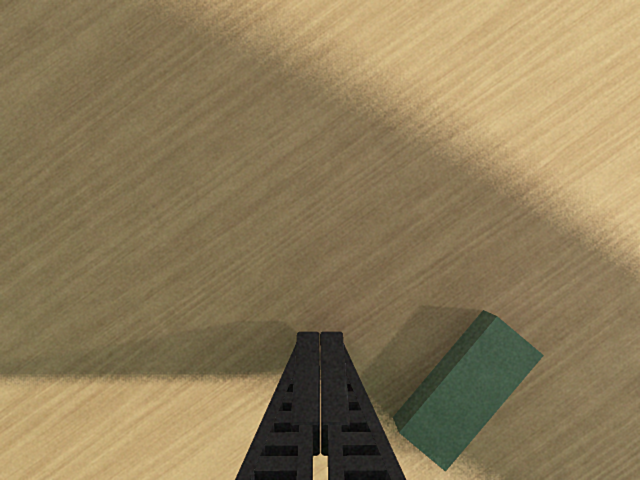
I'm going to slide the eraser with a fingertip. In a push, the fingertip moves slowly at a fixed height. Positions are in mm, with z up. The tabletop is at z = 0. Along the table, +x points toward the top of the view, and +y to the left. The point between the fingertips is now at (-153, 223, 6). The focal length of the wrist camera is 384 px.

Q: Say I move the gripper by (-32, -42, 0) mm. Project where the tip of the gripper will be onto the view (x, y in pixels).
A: (440, 440)

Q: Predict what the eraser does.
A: It slides, and turns counterclockwise by about 45° (seen from above).
